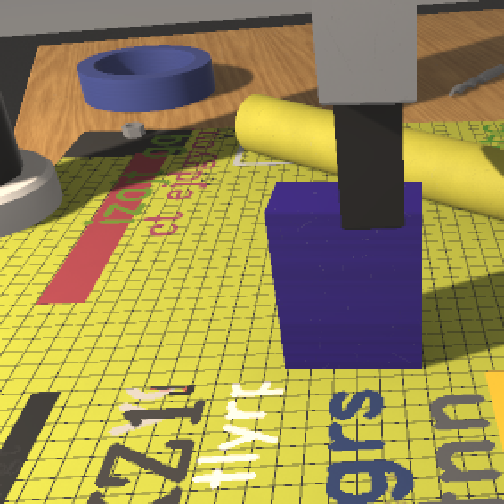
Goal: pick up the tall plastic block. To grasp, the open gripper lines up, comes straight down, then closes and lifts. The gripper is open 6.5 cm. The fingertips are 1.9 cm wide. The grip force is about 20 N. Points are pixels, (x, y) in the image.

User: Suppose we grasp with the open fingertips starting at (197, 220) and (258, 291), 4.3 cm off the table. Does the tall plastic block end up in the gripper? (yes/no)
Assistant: no
